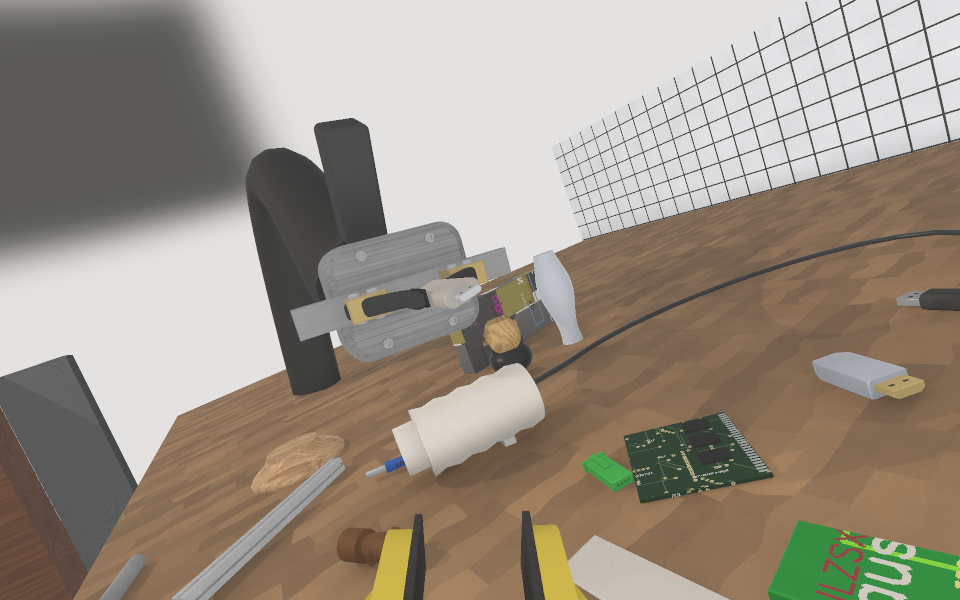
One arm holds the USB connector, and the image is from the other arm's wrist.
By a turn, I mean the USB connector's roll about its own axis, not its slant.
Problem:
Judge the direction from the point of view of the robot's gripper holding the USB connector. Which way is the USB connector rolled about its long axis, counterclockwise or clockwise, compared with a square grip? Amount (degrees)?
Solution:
clockwise, 15°
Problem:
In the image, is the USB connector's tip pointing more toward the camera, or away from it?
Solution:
toward
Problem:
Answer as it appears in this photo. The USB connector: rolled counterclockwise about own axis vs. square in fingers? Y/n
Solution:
yes
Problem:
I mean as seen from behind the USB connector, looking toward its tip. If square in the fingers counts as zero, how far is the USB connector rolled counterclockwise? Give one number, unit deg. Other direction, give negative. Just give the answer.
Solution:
-15
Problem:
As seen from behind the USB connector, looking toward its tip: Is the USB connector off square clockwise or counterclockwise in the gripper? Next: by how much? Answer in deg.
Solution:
clockwise, 15°
